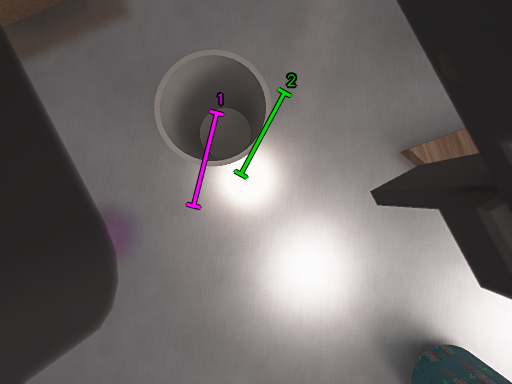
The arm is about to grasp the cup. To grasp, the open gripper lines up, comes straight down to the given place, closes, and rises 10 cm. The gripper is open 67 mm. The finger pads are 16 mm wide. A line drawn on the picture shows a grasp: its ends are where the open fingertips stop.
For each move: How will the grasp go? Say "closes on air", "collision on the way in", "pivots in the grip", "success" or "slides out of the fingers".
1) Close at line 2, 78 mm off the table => slides out of the fingers
